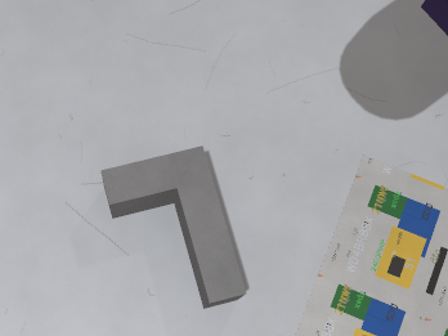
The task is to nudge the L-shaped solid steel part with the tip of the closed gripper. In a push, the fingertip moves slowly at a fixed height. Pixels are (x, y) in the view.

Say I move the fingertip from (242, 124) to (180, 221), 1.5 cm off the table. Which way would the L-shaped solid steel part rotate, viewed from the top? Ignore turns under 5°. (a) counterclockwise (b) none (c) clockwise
a
